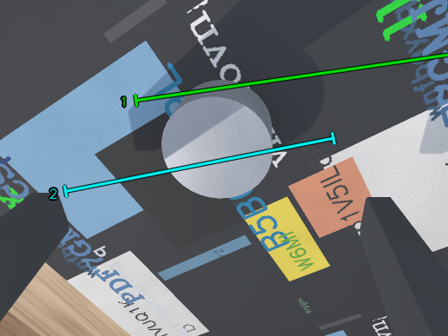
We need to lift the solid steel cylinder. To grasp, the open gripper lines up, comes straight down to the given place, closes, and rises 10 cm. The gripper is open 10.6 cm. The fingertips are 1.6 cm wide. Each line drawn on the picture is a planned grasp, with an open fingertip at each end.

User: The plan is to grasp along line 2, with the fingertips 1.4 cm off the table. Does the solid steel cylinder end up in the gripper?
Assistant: Yes.
